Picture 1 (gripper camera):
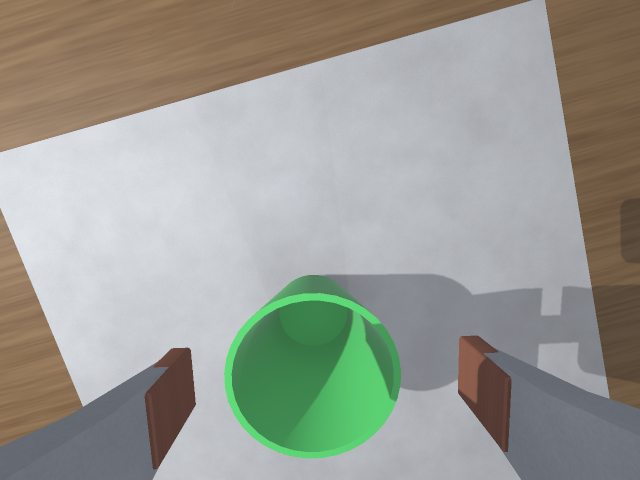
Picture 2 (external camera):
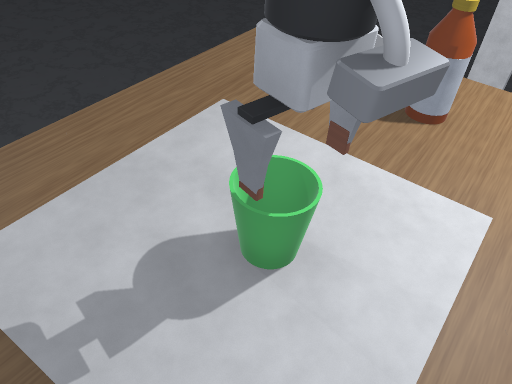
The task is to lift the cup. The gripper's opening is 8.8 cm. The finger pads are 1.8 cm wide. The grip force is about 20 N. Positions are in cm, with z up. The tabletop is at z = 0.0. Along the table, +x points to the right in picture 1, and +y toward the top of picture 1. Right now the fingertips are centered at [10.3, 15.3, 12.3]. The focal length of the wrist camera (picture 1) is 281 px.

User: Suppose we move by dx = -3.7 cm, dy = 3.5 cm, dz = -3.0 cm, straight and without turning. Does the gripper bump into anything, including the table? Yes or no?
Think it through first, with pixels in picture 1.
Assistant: Path of the gripper's tip: [327, 370] to [235, 252]
Height above the table: 12.3 cm to 9.3 cm
Nothing is in the way.
Answer: No
